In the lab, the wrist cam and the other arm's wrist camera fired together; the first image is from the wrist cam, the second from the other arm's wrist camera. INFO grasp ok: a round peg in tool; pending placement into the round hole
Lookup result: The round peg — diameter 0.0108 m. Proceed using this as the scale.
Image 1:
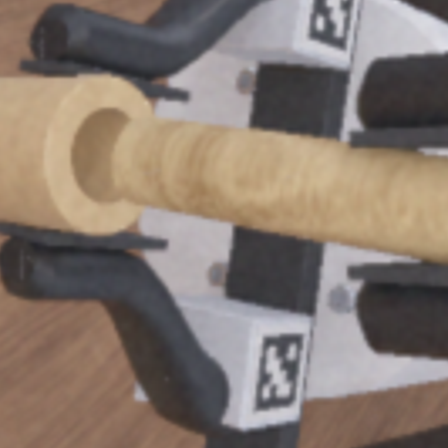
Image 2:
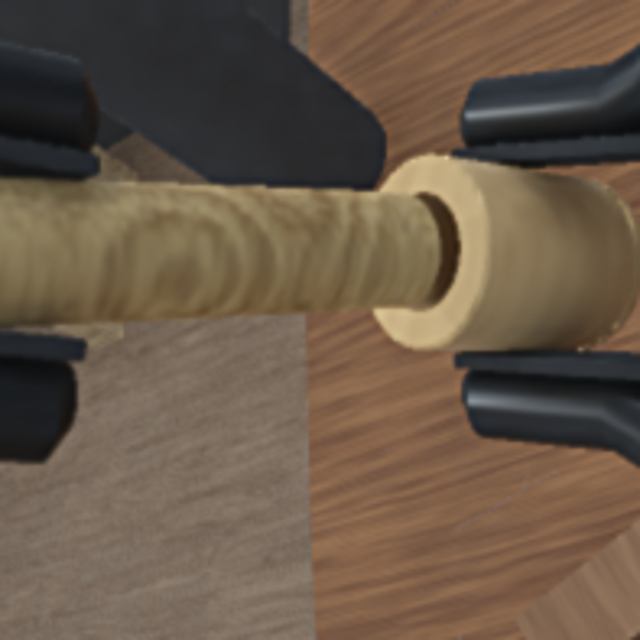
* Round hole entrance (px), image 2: (419, 251)
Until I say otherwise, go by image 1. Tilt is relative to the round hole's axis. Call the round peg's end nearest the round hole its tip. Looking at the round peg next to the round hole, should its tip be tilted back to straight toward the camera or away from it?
Its tip should be tilted back away from the camera.
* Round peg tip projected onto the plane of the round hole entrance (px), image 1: (120, 158)
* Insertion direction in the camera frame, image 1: [-0.85, -0.04, 0.53]
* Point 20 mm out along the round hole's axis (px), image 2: (246, 237)
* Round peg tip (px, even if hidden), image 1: (141, 159)
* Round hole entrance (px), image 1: (108, 155)
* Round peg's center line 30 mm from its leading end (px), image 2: (122, 252)
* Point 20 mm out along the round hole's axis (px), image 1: (227, 162)
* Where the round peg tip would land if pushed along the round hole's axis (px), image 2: (434, 252)
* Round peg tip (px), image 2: (403, 250)
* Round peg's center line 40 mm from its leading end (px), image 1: (424, 206)
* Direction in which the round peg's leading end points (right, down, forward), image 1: [-0.87, -0.12, 0.49]
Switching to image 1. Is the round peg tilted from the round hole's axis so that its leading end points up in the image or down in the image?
Up
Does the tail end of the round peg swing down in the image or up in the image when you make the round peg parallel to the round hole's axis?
Up
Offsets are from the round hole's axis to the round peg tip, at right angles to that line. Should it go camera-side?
Yes.
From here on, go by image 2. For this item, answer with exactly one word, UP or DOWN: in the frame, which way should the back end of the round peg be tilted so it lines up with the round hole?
UP
